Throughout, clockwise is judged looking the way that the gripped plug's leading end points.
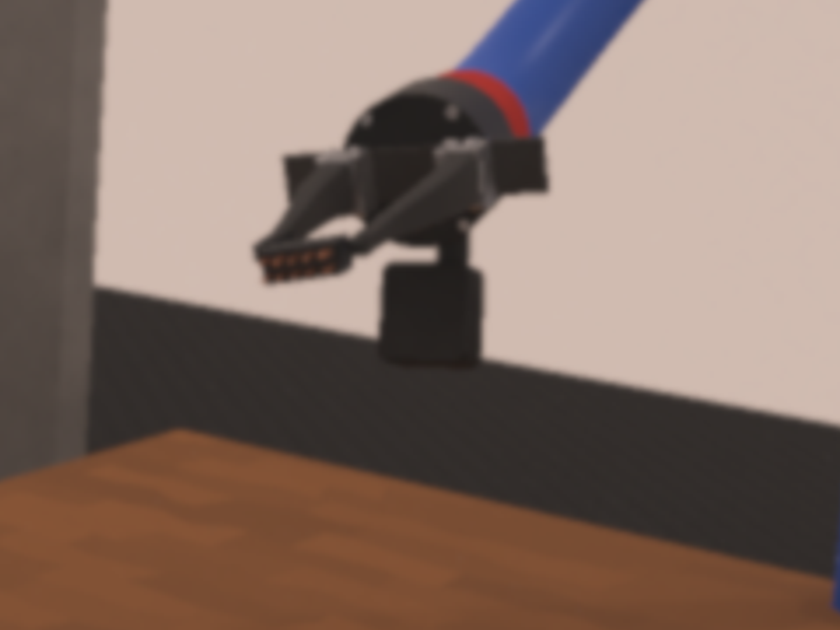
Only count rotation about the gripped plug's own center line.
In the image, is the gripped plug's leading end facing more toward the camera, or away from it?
toward
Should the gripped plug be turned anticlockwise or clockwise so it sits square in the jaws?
anticlockwise
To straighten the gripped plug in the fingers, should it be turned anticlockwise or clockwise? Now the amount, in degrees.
5° anticlockwise
